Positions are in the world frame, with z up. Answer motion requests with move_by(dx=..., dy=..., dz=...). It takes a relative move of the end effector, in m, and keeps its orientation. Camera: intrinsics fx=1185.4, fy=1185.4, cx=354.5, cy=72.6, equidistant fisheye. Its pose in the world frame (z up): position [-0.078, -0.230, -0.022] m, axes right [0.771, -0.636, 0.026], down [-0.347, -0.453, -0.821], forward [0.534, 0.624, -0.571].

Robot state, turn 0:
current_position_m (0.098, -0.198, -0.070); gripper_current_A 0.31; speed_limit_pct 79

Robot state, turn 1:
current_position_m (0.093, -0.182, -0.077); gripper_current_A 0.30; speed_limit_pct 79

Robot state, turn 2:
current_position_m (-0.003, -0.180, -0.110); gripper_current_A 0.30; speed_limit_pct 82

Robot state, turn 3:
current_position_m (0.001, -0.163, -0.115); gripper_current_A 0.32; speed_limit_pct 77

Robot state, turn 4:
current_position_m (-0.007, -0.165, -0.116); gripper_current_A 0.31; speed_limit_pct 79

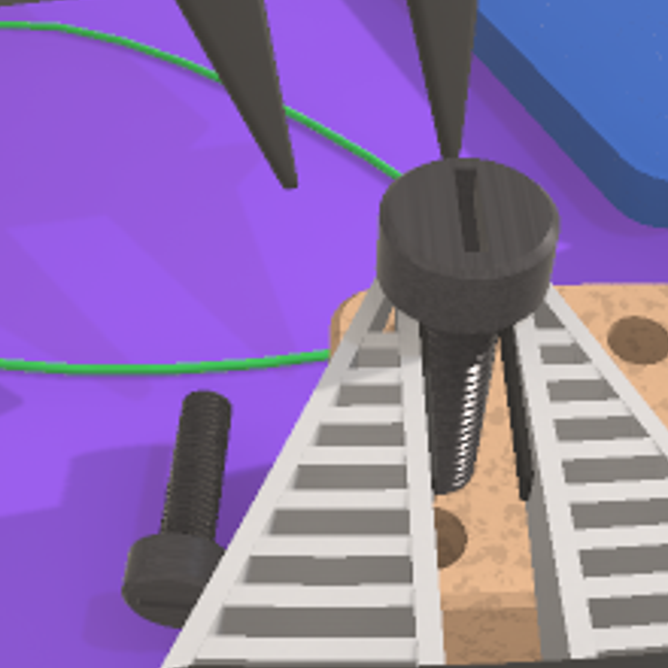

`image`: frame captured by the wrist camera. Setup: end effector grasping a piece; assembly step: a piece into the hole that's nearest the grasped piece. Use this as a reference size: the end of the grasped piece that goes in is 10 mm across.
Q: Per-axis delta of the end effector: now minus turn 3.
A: (-0.008, -0.002, -0.001)
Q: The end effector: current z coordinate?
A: -0.116 m
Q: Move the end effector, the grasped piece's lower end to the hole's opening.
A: move_by(dx=0.000, dy=0.000, dz=-0.017)
